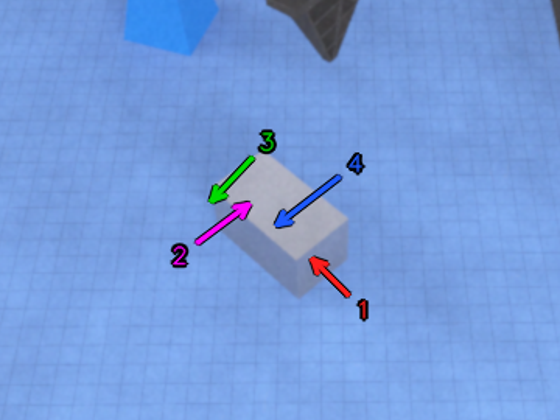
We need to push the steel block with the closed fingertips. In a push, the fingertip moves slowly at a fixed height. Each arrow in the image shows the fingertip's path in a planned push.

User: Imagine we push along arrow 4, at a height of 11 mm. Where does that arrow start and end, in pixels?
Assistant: From (338, 177) to (277, 224)

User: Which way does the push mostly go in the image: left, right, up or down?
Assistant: left

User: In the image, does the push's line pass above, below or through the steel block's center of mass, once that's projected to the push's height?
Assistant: Above it

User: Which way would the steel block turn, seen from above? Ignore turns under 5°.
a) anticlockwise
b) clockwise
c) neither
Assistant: a
